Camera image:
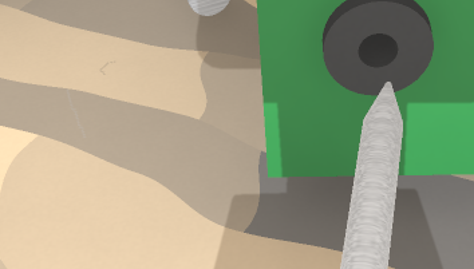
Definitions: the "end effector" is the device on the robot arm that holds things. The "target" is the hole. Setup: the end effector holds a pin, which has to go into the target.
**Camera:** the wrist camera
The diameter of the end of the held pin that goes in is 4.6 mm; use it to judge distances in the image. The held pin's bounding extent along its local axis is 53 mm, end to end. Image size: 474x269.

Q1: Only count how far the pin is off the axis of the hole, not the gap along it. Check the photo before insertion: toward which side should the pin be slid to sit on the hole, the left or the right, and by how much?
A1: The left, 0.7 mm

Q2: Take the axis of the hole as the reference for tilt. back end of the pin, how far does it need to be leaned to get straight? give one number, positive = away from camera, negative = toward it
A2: -5°

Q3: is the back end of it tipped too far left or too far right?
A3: left
